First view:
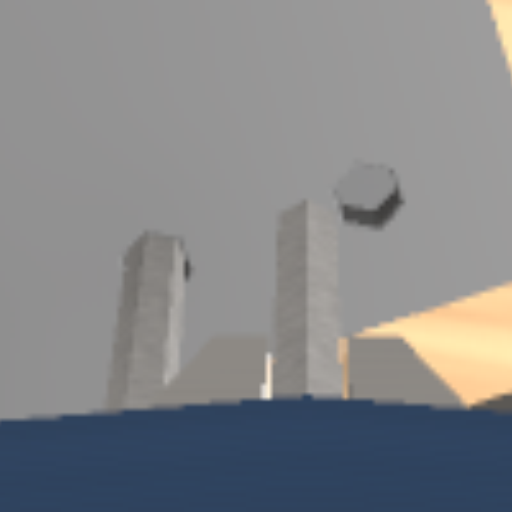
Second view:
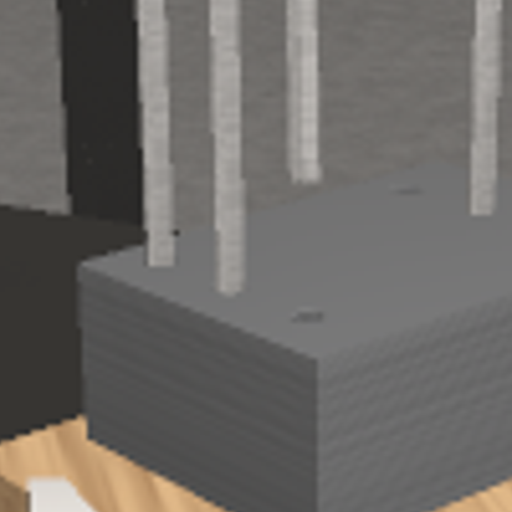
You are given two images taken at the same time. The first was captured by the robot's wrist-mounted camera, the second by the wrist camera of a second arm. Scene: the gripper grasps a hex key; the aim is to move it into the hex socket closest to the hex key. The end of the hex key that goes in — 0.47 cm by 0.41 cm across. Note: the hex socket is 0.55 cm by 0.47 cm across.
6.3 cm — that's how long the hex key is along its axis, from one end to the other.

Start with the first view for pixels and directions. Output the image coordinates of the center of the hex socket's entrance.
(367, 196)
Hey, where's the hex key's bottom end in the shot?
(307, 229)
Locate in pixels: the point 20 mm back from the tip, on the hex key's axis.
(307, 308)
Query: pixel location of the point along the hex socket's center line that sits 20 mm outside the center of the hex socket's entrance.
(379, 264)
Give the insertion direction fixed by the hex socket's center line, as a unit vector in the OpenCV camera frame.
[-0.02, -0.23, 0.97]
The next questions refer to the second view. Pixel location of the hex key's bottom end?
(305, 180)
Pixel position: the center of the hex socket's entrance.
(306, 316)
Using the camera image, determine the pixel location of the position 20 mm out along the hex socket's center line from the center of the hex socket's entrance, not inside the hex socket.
(305, 186)
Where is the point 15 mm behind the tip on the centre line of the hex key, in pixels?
(303, 80)
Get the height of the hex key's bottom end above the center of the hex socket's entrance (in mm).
19.2 mm
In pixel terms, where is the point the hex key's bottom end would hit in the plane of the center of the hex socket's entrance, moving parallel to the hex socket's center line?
(306, 303)
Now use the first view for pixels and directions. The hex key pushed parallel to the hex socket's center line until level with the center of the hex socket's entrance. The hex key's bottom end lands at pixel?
(301, 167)
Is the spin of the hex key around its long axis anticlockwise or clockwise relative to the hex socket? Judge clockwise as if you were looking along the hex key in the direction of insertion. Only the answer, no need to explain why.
clockwise
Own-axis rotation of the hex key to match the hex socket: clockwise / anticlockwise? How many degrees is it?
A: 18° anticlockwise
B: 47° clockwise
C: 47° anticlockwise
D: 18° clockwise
A
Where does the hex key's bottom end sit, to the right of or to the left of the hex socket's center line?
left
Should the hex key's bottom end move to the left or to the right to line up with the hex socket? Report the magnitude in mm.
right, 5.2 mm
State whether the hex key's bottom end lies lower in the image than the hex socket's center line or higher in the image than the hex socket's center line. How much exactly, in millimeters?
higher, 2.4 mm
